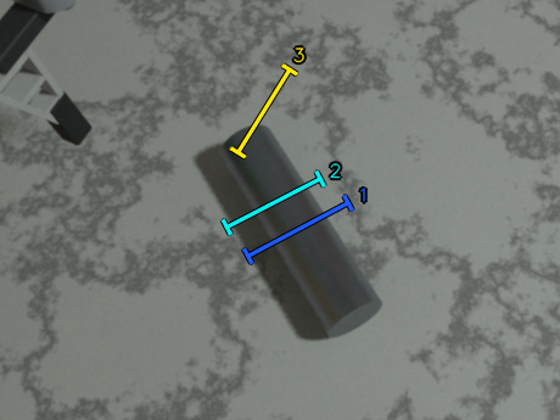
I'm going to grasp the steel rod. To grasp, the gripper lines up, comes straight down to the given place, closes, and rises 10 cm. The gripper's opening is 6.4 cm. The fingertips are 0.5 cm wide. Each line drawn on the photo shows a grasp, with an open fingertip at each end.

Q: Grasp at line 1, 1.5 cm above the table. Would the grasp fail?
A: No
